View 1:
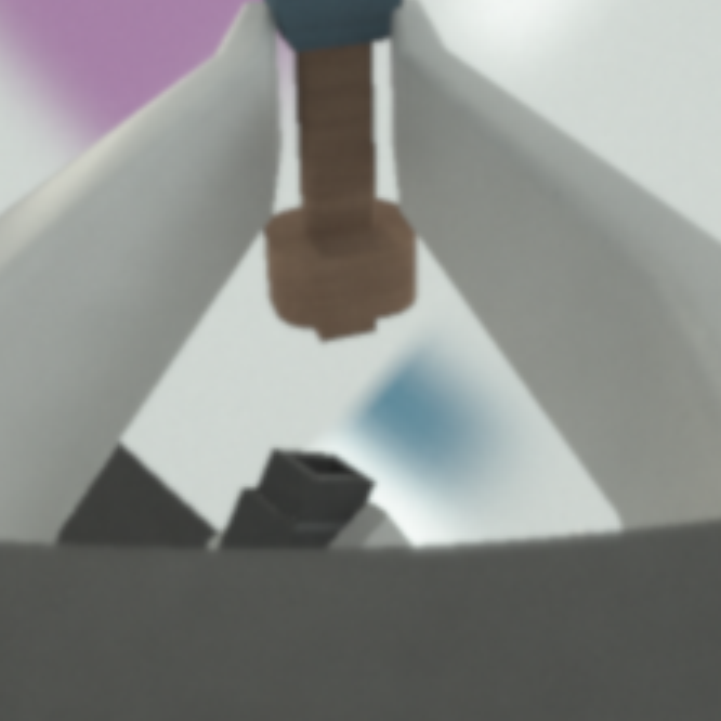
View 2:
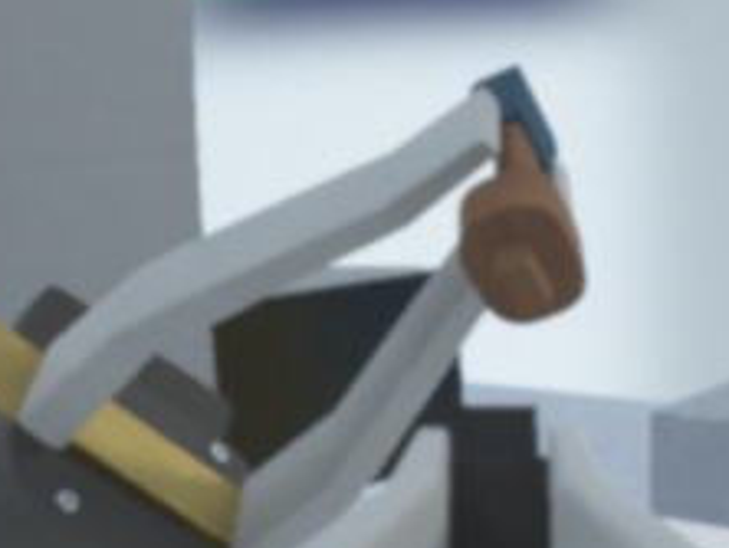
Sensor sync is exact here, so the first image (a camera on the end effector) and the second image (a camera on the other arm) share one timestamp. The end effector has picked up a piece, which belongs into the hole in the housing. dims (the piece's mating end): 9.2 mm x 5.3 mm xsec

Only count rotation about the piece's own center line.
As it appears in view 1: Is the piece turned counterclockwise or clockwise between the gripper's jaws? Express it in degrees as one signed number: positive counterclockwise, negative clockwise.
+17
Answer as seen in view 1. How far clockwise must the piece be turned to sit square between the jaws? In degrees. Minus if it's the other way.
+17
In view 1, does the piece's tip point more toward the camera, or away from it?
away
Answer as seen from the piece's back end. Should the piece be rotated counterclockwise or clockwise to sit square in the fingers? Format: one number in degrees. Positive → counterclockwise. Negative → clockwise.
-17
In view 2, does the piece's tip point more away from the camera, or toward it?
toward
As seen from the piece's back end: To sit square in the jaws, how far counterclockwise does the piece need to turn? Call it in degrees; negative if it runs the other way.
-17
